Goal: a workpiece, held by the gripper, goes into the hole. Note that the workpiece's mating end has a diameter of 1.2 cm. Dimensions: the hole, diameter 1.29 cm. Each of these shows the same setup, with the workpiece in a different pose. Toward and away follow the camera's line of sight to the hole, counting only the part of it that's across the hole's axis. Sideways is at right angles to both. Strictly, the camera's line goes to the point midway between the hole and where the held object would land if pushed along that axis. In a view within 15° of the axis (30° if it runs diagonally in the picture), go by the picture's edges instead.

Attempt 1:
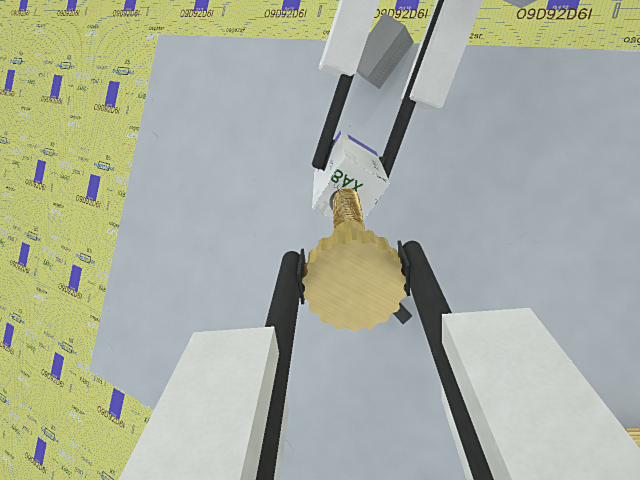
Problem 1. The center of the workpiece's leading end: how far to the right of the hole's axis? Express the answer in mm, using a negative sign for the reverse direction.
2

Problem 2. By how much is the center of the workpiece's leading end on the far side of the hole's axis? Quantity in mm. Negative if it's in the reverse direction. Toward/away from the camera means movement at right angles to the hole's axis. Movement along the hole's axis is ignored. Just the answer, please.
-3

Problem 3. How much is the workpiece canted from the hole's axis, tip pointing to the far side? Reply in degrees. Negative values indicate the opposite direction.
4

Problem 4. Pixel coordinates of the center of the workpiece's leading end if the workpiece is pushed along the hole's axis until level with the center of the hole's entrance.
[345, 195]

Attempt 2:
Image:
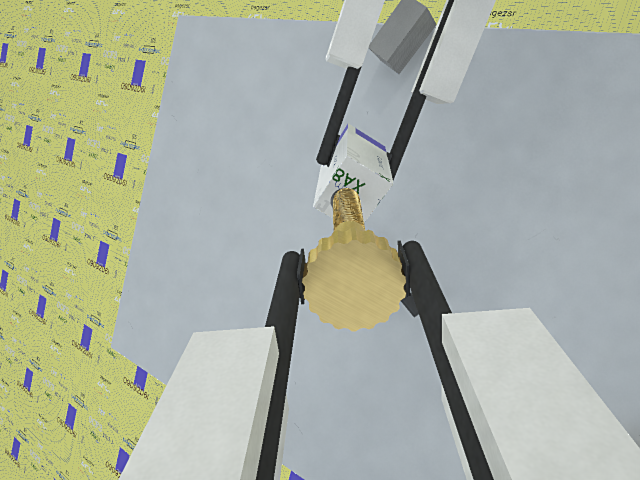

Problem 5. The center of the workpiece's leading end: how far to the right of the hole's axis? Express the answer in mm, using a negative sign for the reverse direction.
1

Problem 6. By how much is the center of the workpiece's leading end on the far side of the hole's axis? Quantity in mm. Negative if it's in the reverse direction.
-1

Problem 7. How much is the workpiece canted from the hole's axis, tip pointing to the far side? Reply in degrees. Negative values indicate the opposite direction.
6

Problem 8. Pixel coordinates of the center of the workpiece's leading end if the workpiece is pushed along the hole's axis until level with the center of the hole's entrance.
[346, 198]

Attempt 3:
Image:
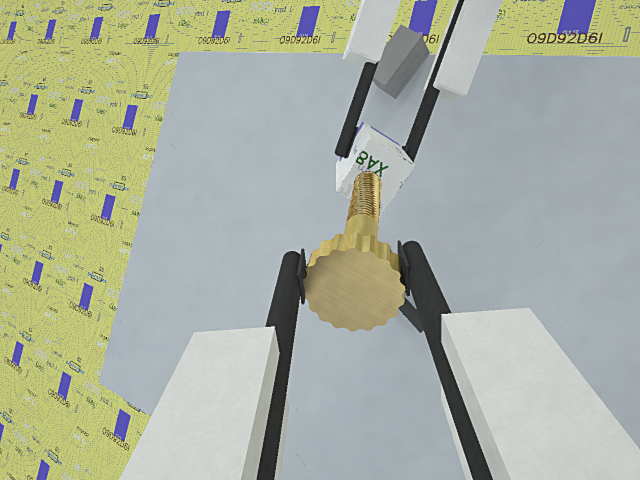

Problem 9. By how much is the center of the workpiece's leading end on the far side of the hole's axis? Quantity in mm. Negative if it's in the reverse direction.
-3

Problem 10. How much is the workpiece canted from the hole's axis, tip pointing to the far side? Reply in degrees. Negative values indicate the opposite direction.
-5

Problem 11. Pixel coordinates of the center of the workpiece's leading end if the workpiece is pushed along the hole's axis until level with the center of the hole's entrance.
[366, 178]

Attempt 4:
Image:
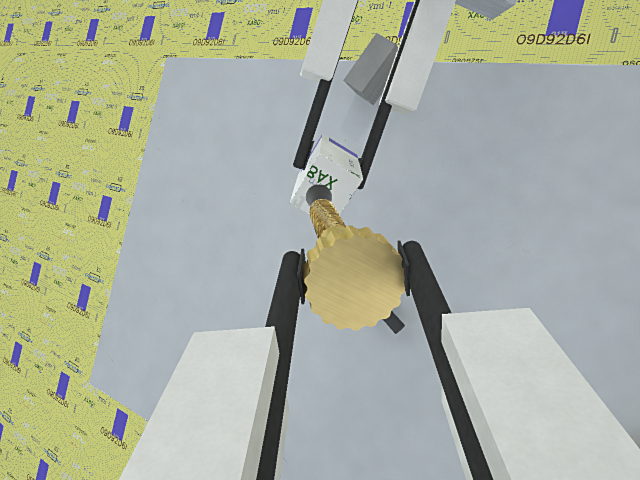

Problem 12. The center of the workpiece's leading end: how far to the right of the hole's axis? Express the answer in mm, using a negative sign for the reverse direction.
2

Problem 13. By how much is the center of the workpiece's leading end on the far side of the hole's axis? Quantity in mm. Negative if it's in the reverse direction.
1

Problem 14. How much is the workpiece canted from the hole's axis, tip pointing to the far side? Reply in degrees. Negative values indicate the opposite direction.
5

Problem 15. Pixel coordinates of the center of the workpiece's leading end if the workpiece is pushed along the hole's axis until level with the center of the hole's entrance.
[322, 199]

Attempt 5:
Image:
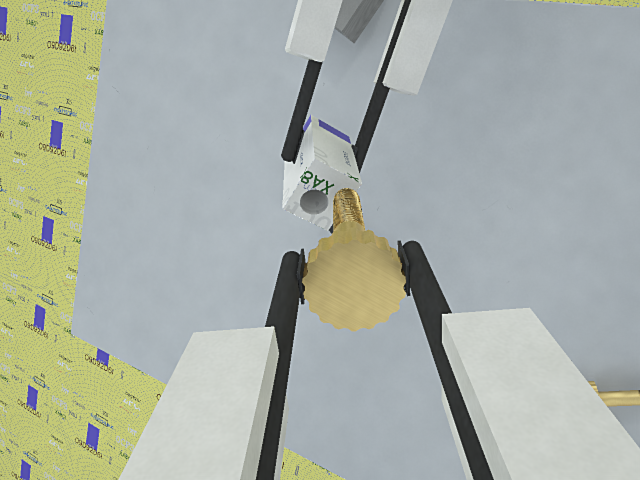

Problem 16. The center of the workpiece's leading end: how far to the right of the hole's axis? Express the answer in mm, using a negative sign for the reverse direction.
14

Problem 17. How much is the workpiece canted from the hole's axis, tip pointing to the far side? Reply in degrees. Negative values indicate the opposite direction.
12

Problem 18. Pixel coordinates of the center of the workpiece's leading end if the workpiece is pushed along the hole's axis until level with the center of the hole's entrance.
[346, 198]

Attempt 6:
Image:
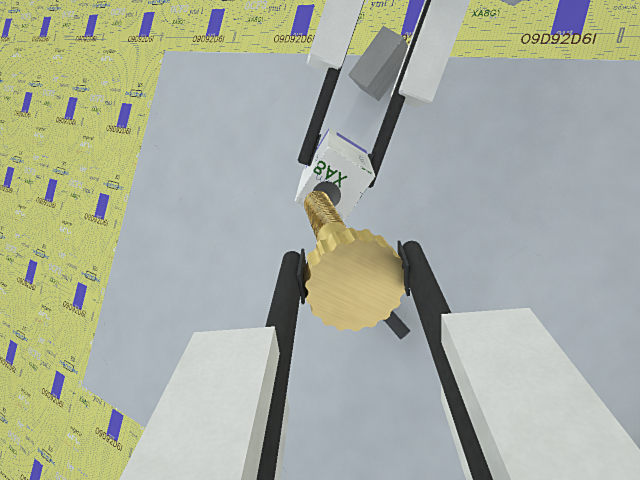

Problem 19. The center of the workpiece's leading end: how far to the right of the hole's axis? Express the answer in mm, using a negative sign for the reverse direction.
-4

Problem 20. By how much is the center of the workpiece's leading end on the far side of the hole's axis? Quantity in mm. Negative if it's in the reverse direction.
4

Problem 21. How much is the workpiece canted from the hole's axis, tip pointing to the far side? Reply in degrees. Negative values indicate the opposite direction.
2

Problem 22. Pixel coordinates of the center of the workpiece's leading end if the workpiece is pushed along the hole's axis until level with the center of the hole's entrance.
[316, 202]

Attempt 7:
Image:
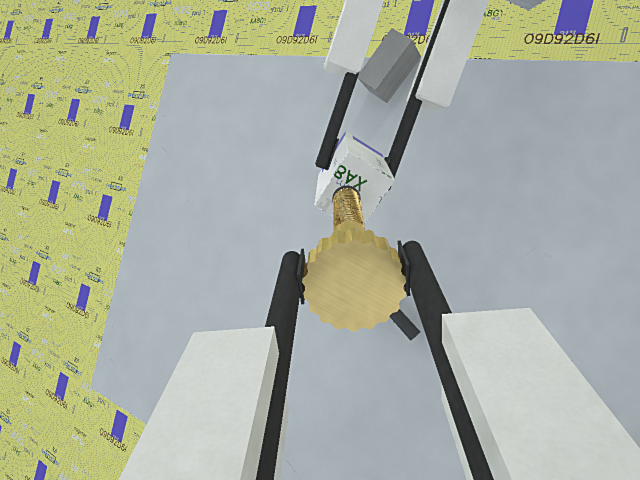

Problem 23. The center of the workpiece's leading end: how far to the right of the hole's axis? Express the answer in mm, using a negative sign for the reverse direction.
0

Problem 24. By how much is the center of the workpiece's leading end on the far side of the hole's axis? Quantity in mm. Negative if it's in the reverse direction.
0

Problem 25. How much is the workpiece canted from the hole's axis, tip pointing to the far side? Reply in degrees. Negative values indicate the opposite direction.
0

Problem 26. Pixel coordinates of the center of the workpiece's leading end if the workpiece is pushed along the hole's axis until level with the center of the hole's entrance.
[346, 199]

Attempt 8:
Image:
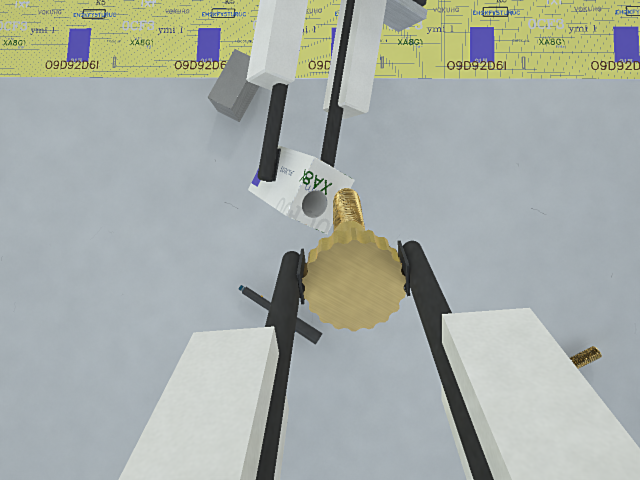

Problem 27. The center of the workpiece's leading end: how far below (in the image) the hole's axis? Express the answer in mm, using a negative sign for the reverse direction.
-8

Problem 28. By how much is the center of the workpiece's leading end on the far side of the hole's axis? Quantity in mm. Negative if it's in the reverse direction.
9

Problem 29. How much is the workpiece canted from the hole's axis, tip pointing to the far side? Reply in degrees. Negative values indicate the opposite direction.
23

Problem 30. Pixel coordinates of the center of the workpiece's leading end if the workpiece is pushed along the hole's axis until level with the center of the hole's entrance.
[336, 195]
